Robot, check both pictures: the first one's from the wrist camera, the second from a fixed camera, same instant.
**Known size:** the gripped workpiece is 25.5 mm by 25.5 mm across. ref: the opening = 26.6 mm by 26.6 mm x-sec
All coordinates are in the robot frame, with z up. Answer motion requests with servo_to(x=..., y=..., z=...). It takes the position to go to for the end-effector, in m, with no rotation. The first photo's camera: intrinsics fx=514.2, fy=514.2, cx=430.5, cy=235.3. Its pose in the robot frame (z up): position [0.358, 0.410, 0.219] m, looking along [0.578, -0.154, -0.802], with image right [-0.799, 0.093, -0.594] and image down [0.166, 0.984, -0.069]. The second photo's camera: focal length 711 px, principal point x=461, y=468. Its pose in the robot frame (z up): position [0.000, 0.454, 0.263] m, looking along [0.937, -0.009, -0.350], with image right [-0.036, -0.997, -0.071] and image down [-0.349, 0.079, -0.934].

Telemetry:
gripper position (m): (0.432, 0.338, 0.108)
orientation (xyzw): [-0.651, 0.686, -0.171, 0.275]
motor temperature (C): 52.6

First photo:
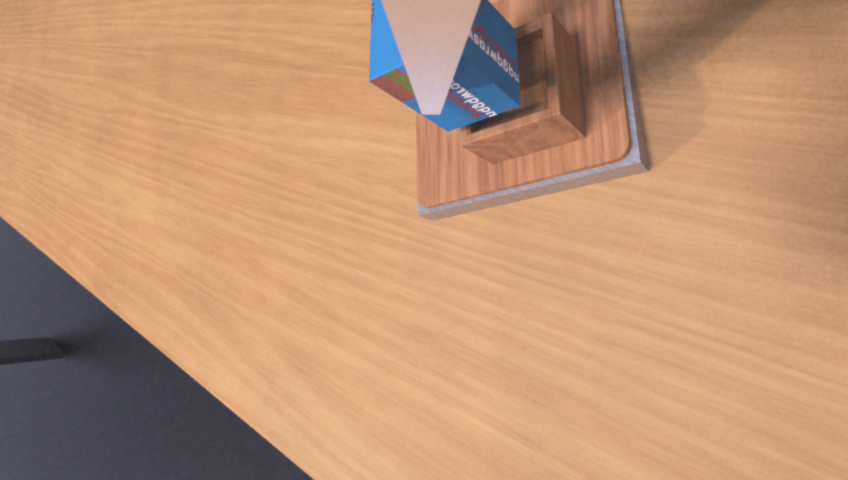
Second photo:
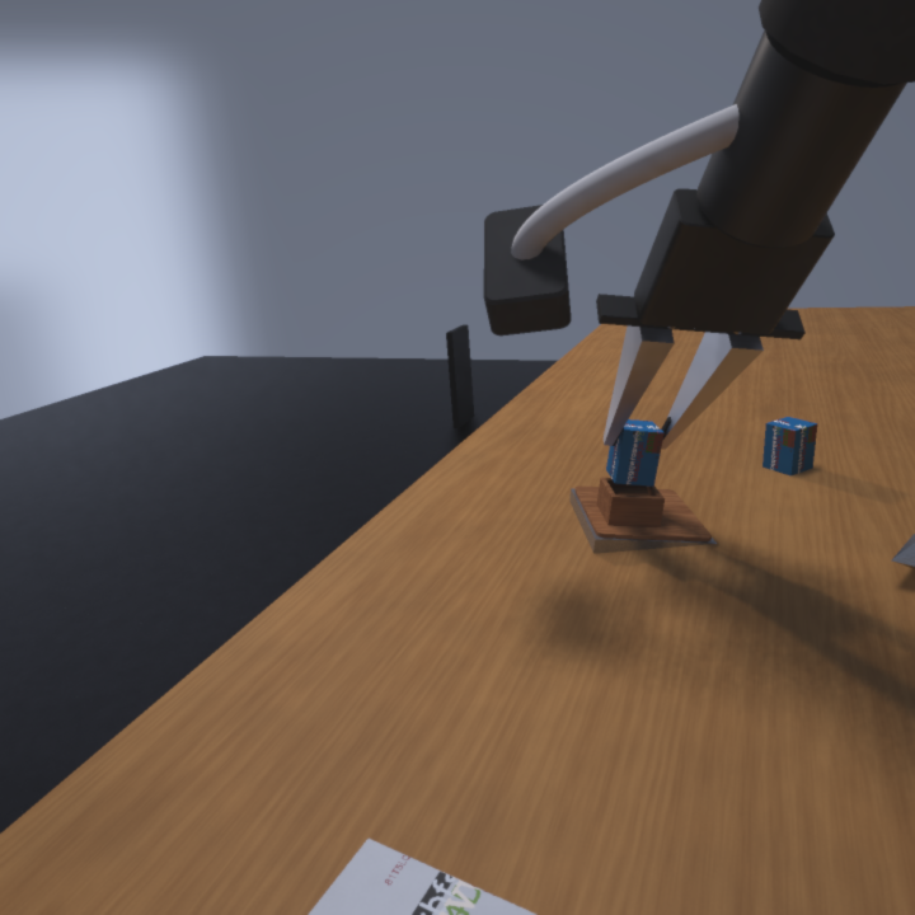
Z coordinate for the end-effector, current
0.108 m
